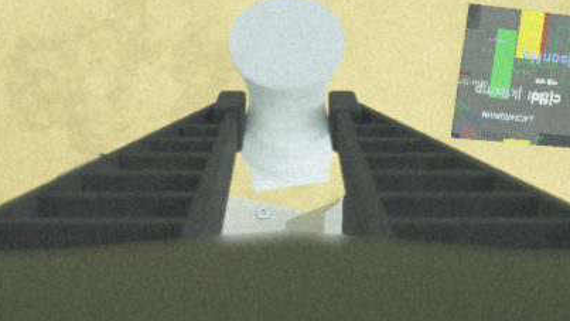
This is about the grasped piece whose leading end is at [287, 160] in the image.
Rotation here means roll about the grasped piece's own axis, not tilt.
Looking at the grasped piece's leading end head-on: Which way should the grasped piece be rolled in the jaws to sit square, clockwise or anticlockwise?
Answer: Anticlockwise
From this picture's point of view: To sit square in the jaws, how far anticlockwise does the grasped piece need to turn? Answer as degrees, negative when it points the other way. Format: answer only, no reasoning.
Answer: -8.2
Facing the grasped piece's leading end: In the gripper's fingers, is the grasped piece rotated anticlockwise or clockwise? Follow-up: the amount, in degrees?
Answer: 8.2 degrees clockwise
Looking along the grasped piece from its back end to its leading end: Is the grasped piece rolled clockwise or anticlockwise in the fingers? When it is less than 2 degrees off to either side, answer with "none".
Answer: Anticlockwise
